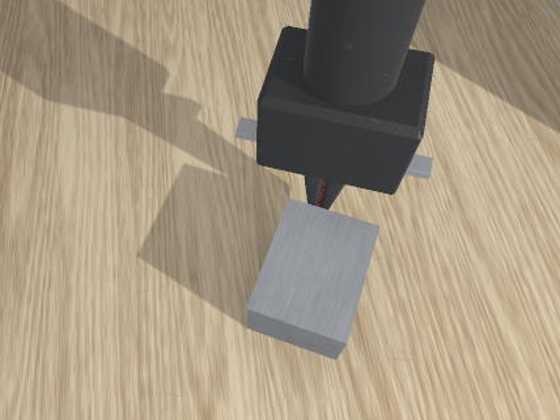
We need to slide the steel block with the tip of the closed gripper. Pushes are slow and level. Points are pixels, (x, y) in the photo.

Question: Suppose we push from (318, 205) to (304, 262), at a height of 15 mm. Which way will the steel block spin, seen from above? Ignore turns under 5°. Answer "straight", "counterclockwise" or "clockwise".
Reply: counterclockwise
